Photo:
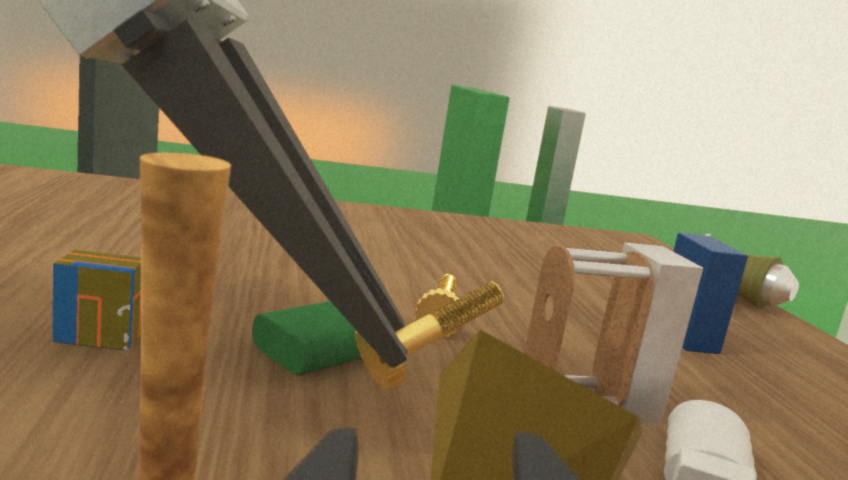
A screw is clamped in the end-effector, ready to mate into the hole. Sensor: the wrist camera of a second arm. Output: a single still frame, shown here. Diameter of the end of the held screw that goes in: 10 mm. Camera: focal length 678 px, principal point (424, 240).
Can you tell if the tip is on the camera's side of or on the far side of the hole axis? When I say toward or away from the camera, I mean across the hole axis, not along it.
Camera's side
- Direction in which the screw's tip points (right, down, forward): [0.83, -0.40, 0.37]
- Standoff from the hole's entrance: 25 mm
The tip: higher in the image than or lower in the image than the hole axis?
Higher
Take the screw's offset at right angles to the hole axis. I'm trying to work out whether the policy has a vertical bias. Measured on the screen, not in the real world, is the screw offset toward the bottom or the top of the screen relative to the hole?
Top
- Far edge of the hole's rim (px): (542, 307)
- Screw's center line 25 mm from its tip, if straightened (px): (434, 287)
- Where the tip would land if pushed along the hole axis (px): (556, 296)
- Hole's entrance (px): (547, 307)
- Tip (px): (496, 292)
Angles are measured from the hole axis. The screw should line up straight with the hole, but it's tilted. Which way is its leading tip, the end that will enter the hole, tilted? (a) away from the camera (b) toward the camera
a
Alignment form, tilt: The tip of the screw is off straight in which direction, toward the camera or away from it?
The tip is off straight by 8.9° away from the camera.
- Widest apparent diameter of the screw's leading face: 25 px
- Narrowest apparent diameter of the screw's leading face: 11 px
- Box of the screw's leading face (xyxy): [489, 281, 504, 303]
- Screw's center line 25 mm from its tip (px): (443, 321)
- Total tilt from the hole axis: 30.4°
